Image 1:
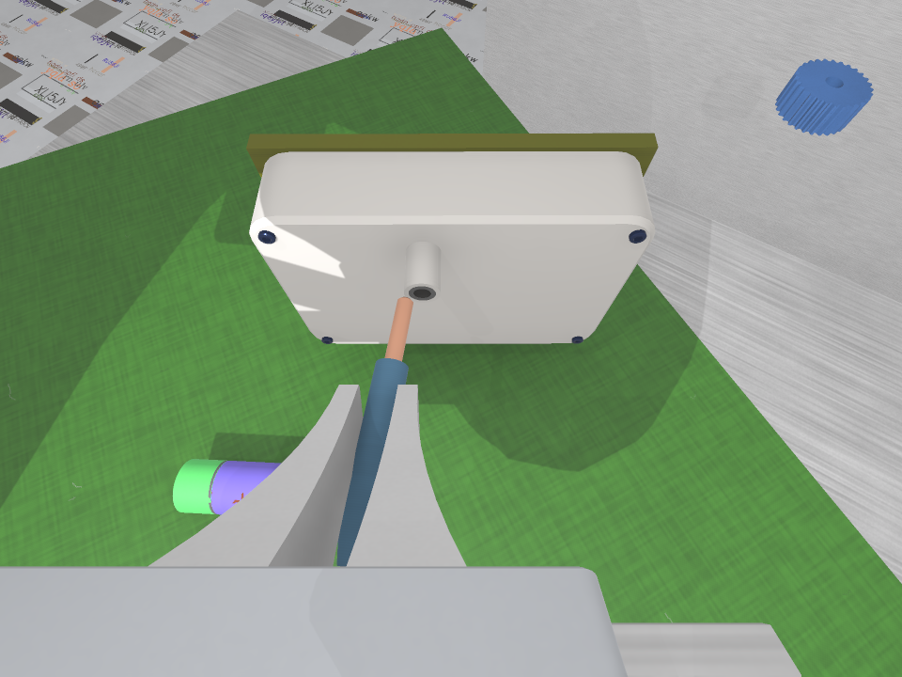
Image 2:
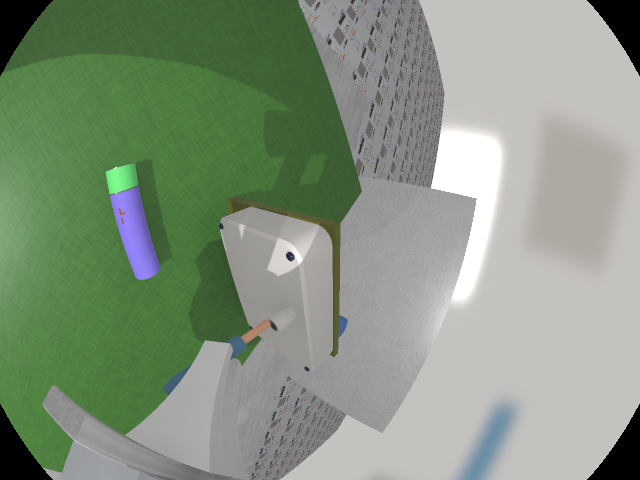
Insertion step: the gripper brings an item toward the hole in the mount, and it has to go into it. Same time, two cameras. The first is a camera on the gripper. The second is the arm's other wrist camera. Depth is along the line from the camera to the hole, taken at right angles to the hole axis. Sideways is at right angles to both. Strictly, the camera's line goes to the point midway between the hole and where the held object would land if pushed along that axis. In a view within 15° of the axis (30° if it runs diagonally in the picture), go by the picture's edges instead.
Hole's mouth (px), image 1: (422, 293)
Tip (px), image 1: (405, 300)
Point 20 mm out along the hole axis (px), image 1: (419, 369)
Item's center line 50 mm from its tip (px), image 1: (361, 514)
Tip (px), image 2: (268, 322)
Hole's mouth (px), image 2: (273, 325)
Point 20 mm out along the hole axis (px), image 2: (242, 349)
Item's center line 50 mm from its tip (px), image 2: (183, 380)
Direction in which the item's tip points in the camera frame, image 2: [0.56, -0.29, 0.78]
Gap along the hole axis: 1.7 mm
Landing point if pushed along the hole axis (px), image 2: (271, 320)
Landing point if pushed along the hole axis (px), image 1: (406, 294)

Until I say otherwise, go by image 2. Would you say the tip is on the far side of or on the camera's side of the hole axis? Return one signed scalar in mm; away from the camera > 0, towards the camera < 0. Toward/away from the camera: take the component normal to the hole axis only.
-3.0

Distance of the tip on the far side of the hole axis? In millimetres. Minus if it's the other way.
-3.0

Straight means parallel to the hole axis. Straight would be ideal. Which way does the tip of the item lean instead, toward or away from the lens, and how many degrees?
Away from the lens, 8°

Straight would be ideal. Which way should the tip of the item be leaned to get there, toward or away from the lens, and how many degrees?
Toward the lens, 8°

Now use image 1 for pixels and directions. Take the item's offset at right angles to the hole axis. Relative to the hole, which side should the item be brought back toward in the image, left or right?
Right

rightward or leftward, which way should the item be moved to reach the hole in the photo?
rightward
